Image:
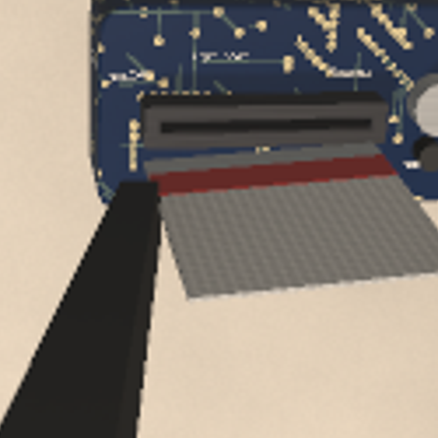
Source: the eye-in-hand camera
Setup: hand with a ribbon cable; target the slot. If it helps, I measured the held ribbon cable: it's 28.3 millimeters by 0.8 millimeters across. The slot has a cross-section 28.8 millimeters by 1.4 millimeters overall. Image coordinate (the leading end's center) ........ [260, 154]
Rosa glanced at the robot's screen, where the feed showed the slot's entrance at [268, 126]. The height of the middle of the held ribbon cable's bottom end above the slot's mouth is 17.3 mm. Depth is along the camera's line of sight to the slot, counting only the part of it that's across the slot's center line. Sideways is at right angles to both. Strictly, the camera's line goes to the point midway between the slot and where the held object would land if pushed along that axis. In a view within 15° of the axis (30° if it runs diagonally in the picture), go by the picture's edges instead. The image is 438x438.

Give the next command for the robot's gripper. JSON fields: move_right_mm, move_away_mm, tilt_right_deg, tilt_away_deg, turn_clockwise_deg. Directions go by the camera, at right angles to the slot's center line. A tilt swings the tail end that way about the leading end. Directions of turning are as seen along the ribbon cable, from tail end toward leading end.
{"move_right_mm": 2.6, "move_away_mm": 5.1, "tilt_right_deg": 0, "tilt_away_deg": 0, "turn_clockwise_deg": 3}
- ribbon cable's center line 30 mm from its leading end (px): [322, 267]
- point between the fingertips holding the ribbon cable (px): [302, 205]
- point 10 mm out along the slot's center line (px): [284, 154]
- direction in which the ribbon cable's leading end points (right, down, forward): [-0.20, -0.38, 0.90]
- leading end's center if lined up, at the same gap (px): [298, 176]
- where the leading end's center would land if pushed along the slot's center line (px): [233, 105]
